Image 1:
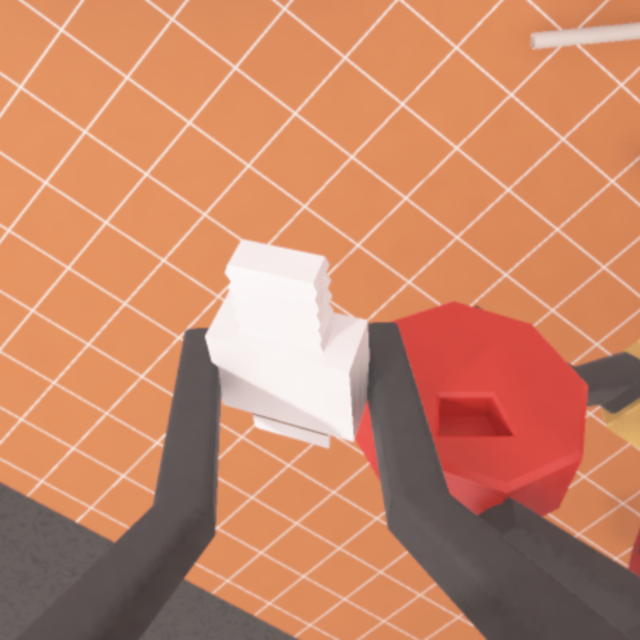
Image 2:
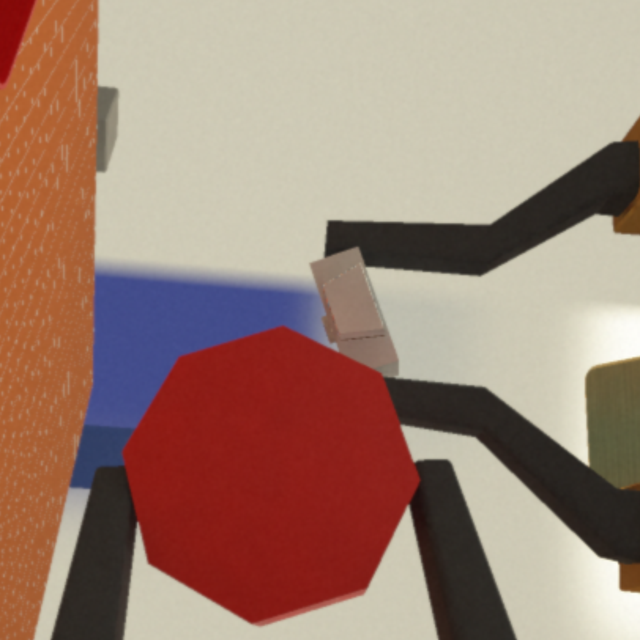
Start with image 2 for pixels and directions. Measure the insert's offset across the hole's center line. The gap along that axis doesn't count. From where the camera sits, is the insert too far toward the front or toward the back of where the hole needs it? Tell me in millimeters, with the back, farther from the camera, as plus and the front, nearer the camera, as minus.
+28.6 mm
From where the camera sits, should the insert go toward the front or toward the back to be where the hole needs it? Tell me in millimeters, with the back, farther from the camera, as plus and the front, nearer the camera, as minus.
-28.6 mm
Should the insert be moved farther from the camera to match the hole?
No
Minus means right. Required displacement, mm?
4.4 mm
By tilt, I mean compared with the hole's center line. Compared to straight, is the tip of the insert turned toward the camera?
Yes
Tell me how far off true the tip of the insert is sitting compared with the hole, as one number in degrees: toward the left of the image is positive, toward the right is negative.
4°
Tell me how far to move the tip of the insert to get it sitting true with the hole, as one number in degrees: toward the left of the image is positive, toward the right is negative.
-4°
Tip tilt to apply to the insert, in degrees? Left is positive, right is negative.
-4°
